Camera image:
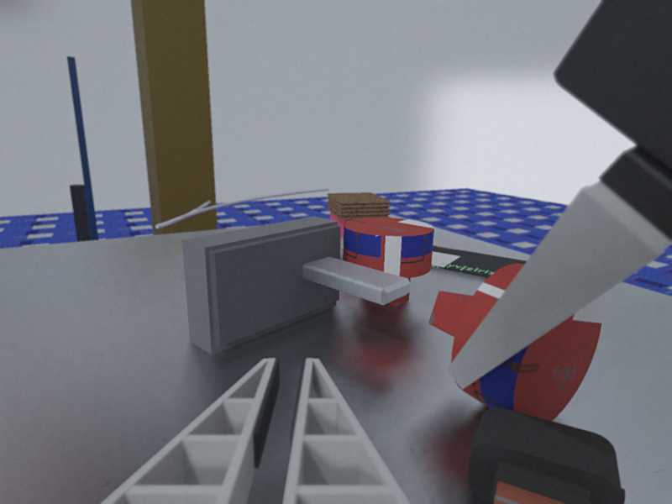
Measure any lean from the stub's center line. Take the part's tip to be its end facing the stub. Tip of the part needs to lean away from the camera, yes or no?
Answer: No

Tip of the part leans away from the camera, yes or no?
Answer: Yes

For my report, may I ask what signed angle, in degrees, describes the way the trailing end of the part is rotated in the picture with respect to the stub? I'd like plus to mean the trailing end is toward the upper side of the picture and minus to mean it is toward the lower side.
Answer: -7°

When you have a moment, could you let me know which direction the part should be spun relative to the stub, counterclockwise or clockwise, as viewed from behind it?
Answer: Counterclockwise

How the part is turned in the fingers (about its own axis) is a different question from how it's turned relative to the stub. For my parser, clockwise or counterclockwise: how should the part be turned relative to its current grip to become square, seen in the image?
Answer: counterclockwise
